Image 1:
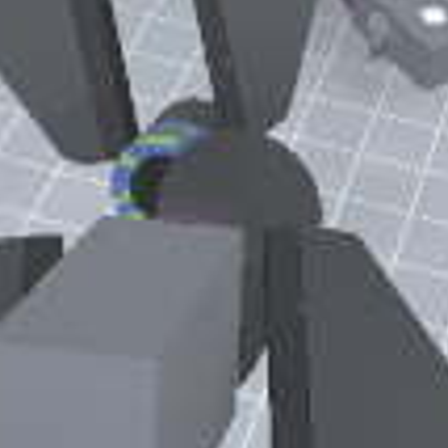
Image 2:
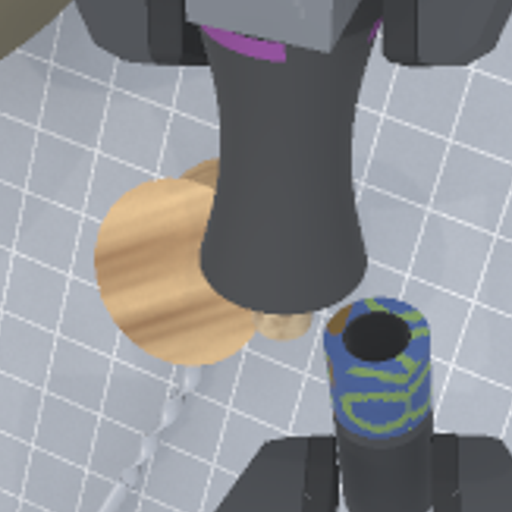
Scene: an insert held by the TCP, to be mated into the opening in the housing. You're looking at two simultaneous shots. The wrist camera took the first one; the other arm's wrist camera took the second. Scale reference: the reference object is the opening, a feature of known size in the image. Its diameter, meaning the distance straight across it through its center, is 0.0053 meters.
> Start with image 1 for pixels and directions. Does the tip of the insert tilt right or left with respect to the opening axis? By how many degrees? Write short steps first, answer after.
Tip at (255, 186)
50 mm back along its center line: (88, 433)
If it were straight, that would be at (178, 360)
The difference has a component of 91.9 px left
At about 18.09 px/mm, that's 91.9 / 18.09 = 5.1 mm
Its rear end leans asin(5.1 / 50) = 6° that way, so its tip points right
So: Right, 6°
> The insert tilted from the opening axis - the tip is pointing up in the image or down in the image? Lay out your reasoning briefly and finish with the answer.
Tip at (255, 186)
50 mm back along its center line: (88, 433)
If it were straight, that would be at (178, 360)
The difference has a component of 79.0 px down in the image
At about 17.87 px/mm, that's 79.0 / 17.87 = 4.4 mm
Its rear end leans asin(4.4 / 50) = 5° that way, so its tip points up in the image
So: Up
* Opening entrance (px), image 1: (162, 187)
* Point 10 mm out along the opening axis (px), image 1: (144, 211)
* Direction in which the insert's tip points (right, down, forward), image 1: [0.20, -0.21, 0.96]
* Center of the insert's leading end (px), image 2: (282, 321)
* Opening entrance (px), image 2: (376, 336)
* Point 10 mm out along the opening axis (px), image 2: (369, 250)
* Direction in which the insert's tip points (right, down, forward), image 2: [-0.10, 0.72, 0.69]
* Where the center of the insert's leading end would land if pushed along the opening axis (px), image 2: (283, 326)
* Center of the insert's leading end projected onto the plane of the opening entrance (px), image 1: (256, 185)
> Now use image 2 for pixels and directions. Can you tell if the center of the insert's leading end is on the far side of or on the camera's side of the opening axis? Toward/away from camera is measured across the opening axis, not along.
Far side
